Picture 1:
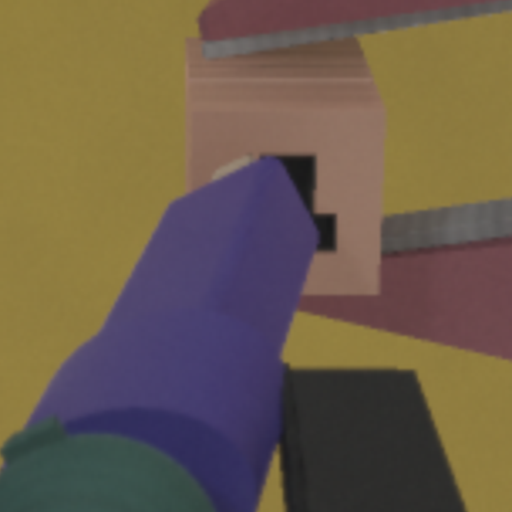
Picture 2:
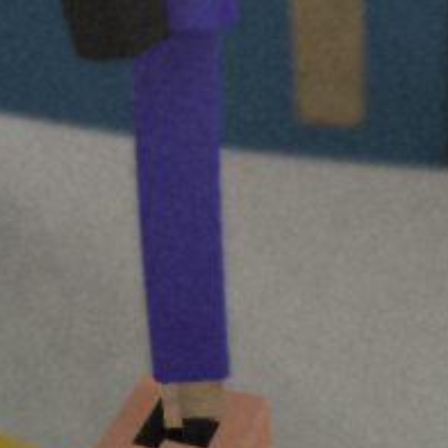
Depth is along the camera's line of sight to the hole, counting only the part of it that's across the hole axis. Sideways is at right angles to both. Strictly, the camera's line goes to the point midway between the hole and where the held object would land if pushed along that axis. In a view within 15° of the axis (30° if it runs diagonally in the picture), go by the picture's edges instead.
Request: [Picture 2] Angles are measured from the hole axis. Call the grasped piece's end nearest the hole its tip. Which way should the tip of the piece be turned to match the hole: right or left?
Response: Right
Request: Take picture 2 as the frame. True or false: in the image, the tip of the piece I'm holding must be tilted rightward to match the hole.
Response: True
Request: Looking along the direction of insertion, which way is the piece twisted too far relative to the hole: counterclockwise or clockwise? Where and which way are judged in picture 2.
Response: counterclockwise
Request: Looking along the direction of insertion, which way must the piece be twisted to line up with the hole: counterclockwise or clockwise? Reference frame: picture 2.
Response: clockwise
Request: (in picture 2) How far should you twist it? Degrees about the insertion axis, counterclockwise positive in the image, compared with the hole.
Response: -29
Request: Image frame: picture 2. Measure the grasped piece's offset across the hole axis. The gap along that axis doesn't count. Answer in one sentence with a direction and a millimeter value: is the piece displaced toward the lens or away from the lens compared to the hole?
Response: It is displaced 1.7 mm away from the lens.
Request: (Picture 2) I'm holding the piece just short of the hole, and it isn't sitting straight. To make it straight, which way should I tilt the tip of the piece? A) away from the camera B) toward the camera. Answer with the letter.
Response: A
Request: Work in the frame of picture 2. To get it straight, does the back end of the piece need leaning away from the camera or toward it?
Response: Toward the camera
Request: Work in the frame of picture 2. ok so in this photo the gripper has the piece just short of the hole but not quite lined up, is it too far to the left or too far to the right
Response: too far to the right
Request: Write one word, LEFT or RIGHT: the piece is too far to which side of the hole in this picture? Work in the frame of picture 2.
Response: RIGHT
